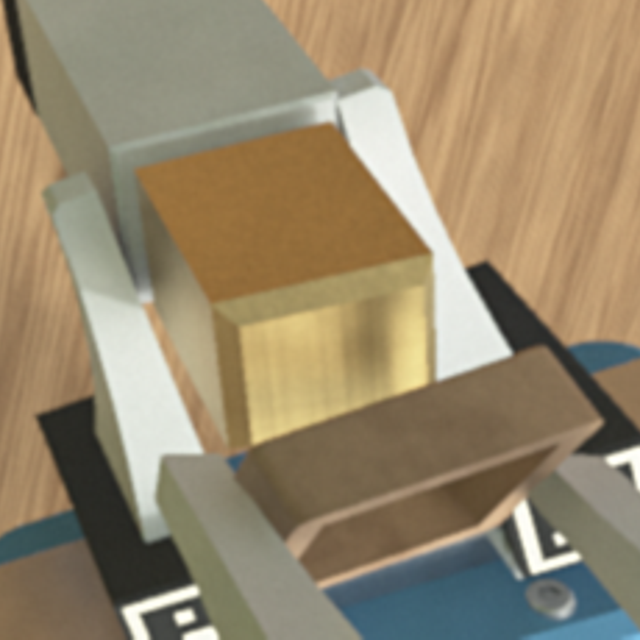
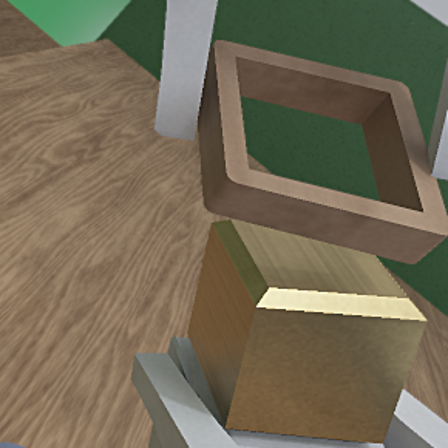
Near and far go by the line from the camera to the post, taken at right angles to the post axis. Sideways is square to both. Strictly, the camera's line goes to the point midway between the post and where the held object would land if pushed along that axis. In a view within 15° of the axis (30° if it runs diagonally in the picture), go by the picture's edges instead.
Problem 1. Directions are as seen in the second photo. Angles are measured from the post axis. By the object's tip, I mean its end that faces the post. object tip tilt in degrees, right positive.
-18
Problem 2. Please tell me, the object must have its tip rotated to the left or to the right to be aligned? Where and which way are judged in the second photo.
To the right.
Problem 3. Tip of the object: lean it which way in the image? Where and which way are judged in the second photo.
Right
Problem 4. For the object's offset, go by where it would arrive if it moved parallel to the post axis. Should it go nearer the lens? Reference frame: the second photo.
Yes
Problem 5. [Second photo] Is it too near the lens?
No
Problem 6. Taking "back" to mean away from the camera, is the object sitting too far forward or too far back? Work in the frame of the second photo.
too far back
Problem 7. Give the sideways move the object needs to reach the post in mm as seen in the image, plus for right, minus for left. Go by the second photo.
+5.2 mm
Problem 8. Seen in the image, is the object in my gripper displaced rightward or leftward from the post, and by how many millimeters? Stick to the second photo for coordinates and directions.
Leftward, 5.2 mm
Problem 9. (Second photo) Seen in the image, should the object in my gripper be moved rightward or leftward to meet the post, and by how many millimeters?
Rightward, 5.2 mm
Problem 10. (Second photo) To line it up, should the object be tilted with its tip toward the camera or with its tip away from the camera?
Tilt it 17° with its tip toward the camera.
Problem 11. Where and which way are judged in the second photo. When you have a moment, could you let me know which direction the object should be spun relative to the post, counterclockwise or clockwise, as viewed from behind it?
Counterclockwise
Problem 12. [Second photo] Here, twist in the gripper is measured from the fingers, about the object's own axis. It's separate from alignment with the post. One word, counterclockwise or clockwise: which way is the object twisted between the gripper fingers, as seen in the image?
counterclockwise
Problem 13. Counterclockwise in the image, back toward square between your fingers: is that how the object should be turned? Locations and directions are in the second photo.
No
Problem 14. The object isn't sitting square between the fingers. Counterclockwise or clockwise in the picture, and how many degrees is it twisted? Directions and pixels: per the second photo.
Counterclockwise, 9°
